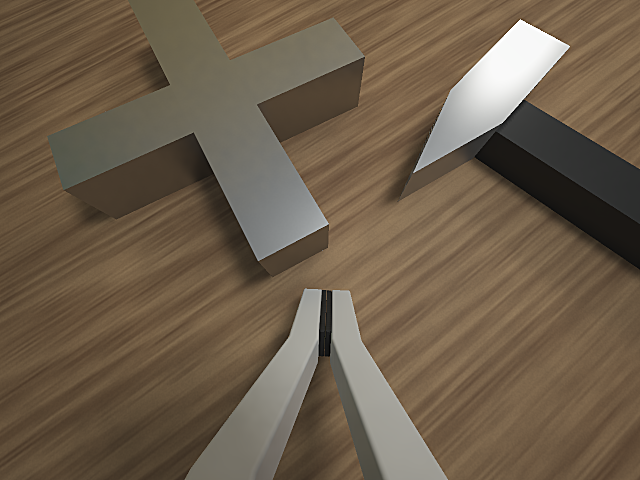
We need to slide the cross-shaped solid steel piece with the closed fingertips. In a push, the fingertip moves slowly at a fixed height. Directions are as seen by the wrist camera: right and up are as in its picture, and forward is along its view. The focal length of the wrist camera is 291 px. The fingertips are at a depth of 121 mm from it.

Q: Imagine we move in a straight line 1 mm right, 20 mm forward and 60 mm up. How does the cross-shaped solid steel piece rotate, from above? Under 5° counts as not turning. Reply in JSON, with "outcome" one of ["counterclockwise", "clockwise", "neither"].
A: {"outcome": "counterclockwise"}
